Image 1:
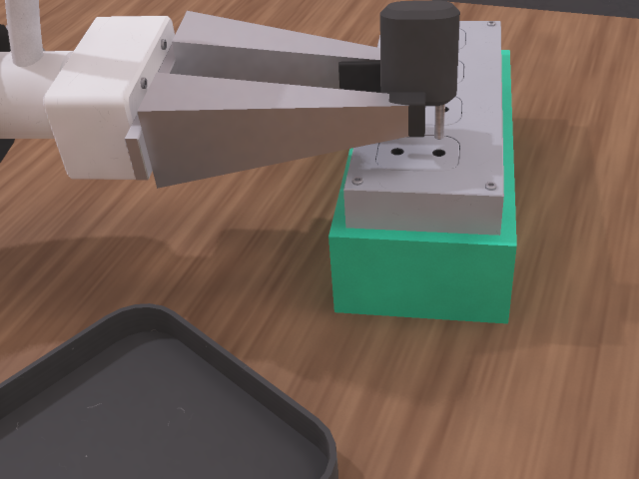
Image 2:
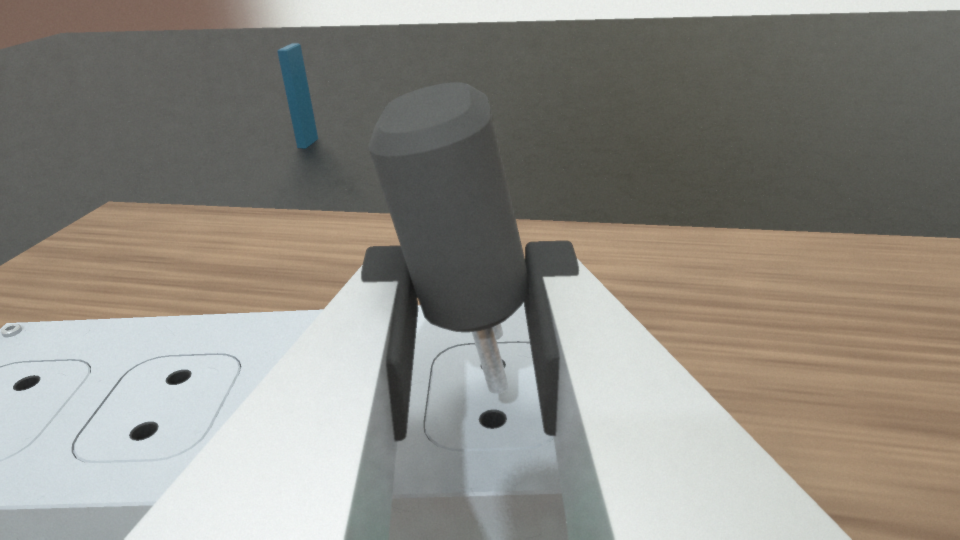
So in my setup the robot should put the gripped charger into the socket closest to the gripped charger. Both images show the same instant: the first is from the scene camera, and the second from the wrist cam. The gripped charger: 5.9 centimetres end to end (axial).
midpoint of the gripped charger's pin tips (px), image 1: [417, 138]
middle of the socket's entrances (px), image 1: [418, 152]
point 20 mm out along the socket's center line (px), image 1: [418, 114]
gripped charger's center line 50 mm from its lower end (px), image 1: [419, 28]
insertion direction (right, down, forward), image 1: [0.07, 0.77, 0.63]
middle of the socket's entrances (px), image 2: [493, 390]
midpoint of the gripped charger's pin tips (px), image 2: [496, 361]
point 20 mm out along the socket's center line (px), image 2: [487, 318]
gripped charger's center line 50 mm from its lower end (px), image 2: [439, 153]
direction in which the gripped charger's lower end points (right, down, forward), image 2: [0.23, 0.84, 0.48]
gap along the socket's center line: 8.5 mm
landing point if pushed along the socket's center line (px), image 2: [498, 390]
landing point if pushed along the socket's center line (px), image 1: [417, 153]

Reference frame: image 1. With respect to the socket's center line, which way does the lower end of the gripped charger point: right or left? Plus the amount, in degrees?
0°

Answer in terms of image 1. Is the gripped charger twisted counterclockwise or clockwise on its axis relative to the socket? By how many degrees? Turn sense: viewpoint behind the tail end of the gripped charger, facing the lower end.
counterclockwise, 3°

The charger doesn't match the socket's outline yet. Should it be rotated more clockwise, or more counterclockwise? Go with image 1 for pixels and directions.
It should be rotated more clockwise.

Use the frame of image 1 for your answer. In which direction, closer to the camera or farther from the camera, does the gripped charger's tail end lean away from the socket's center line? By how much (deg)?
farther, 9°

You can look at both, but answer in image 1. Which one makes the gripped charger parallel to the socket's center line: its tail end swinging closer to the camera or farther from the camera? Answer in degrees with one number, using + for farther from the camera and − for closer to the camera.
-9

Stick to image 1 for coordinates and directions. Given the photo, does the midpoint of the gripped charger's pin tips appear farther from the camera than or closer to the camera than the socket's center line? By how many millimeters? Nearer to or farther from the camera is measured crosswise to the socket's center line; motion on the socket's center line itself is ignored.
closer, 1.3 mm
